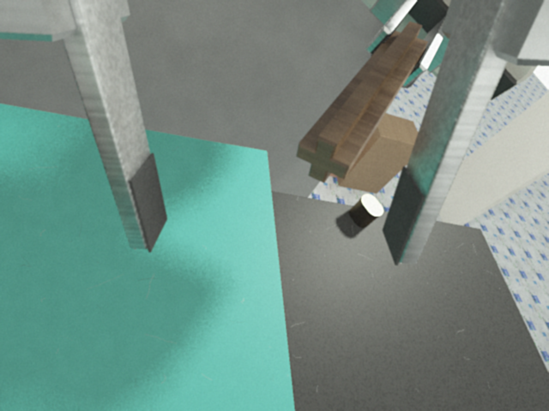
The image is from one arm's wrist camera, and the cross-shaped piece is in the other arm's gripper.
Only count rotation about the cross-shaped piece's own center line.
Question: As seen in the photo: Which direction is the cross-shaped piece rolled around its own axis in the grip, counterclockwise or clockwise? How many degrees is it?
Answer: Counterclockwise, 25°

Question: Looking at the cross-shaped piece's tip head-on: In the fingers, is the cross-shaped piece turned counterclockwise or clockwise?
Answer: Counterclockwise

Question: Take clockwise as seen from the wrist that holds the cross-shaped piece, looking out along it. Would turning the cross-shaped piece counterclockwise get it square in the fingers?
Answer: Yes

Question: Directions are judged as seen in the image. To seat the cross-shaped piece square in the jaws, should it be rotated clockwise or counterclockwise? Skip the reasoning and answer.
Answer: Clockwise
